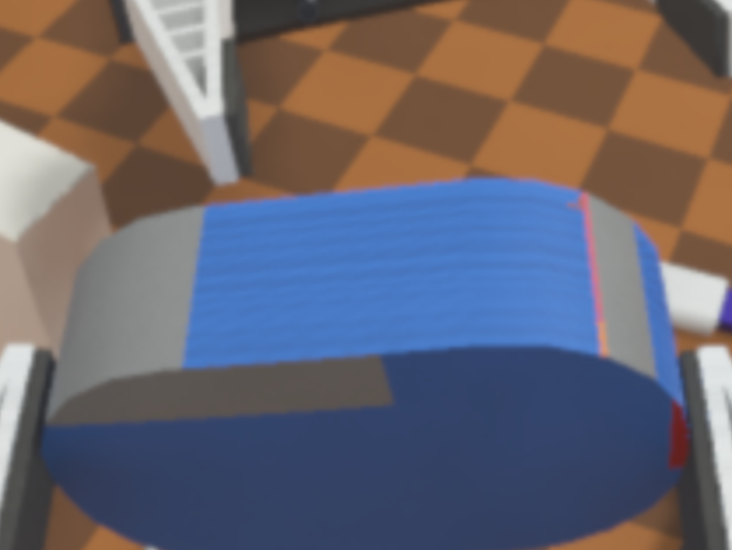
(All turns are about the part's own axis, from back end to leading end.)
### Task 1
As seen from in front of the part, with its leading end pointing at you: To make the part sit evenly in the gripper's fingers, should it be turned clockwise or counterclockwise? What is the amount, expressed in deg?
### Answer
counterclockwise, 8 deg

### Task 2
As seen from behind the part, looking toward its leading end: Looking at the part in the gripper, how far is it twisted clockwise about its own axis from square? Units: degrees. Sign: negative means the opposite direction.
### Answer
-8
